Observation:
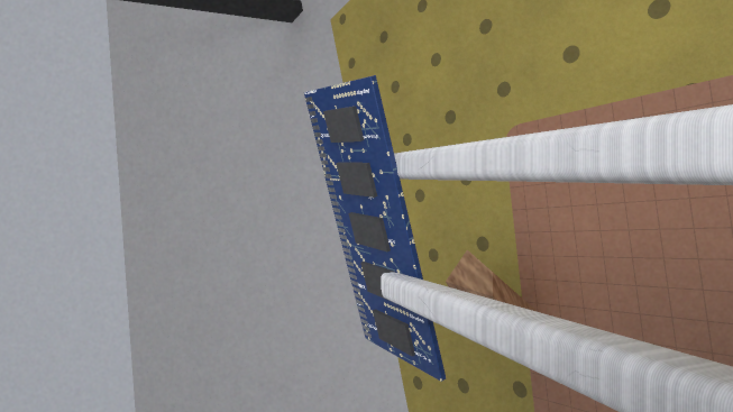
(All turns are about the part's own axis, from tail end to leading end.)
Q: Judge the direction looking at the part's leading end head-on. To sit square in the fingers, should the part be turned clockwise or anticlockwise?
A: anticlockwise
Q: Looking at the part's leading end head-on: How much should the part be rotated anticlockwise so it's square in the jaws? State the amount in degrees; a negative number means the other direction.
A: 17
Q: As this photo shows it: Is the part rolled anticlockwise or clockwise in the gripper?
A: anticlockwise
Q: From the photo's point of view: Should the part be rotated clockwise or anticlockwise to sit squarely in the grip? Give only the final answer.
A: clockwise
